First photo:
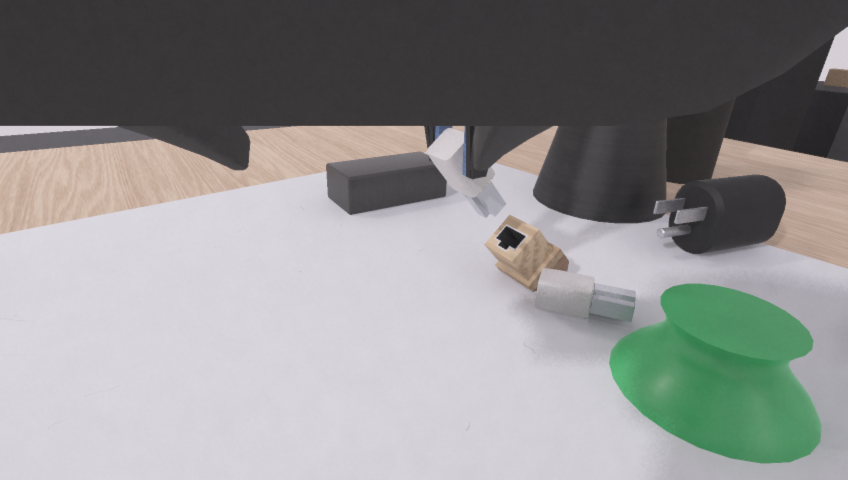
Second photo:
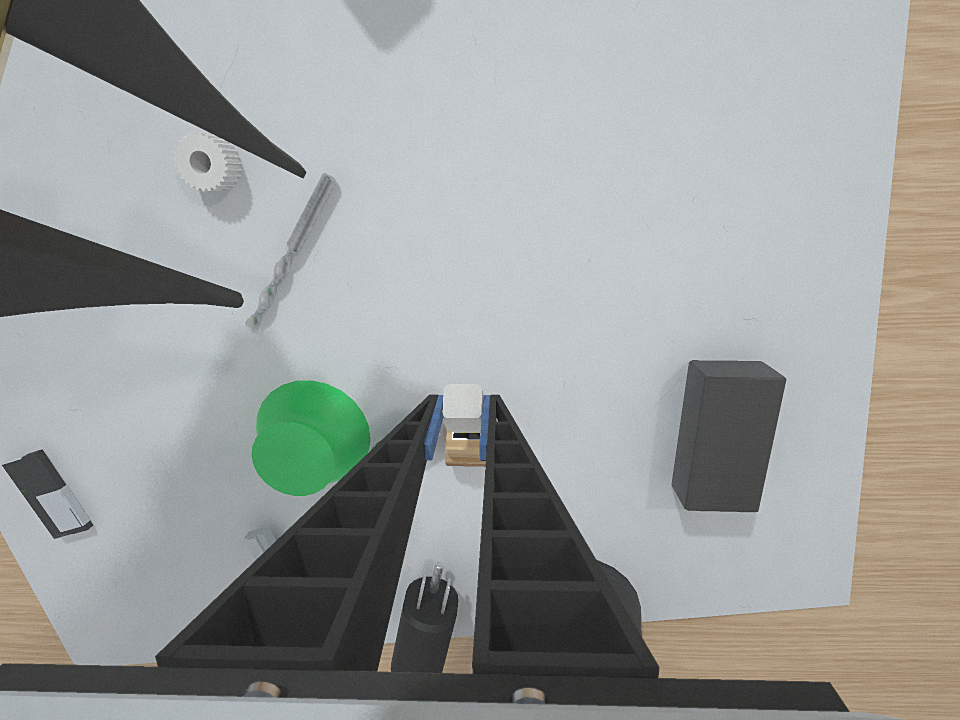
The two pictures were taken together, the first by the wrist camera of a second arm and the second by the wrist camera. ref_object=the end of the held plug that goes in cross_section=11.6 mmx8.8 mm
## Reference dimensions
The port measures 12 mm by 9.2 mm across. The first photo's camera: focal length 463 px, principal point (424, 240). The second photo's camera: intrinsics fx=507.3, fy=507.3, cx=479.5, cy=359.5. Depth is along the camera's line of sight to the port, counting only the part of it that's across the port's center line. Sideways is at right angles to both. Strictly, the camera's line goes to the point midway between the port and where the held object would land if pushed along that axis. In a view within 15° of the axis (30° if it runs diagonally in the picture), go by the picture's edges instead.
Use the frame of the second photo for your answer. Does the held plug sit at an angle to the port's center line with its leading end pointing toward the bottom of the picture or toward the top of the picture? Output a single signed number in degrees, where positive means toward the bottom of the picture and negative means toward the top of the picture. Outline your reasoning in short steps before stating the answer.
Leading end at (468, 425)
30 mm back along its center line: (463, 405)
If it were straight, that would be at (464, 402)
The difference has a component of 2.6 px toward the bottom of the picture
At about 2.66 px/mm, that's 2.6 / 2.66 = 1.0 mm
Its back end leans asin(1.0 / 30) = 2° that way, so its leading end points toward the top of the picture
Answer: -2
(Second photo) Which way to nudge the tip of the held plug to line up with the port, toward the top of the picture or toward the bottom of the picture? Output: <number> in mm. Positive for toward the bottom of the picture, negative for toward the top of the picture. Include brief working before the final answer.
Leading end at (468, 425), port at (466, 431)
Gap along the axis ≈ 18.2 mm
Pushed straight in, it lands at (470, 436)
Its miss has a component of 5.0 px toward the bottom of the picture
Scale that way ≈ 2.18 px/mm
Offset = 5.0 / 2.18 = 2.3 mm
Answer: -2.3
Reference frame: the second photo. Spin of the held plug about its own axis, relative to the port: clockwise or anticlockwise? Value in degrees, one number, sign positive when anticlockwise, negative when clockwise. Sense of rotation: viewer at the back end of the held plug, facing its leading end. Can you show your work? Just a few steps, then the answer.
Across its leading end, its midline runs from (454, 425) to (482, 425)
Matched to the port, that would run from (454, 424) to (482, 425)
So it's rolled about 1° anticlockwise
Answer: 1
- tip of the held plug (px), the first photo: (491, 205)
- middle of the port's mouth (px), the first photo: (510, 237)
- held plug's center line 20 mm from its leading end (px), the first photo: (467, 172)
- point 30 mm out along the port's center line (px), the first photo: (476, 193)
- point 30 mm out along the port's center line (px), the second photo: (462, 411)
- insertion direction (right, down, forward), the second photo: [0.03, 0.39, 0.92]
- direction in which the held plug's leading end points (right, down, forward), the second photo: [0.04, 0.36, 0.93]
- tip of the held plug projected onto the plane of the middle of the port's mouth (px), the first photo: (511, 231)
